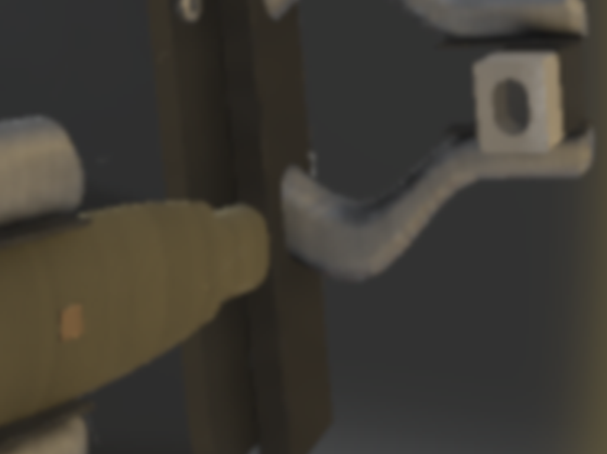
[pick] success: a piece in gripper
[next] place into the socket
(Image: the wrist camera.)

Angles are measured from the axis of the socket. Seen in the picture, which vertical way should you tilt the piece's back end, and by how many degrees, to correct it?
Down, 5°
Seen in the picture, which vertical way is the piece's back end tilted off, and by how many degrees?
Up, 5°
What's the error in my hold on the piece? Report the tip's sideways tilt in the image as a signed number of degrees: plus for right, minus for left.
5°
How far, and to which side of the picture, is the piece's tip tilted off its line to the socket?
5° to the right
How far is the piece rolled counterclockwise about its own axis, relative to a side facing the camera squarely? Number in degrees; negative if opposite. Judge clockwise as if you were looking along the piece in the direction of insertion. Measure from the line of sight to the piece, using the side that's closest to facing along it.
-20
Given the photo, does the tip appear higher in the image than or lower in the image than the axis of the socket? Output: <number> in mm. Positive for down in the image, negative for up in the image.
0.6
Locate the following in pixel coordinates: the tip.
[245, 246]
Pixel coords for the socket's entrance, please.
[511, 107]
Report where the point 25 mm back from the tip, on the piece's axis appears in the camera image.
[56, 312]
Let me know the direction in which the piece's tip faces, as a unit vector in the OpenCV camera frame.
[0.41, -0.01, 0.91]
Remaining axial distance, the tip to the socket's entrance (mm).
65.4 mm
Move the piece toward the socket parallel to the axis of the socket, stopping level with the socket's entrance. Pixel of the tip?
[471, 108]
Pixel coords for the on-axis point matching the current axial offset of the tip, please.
[303, 247]
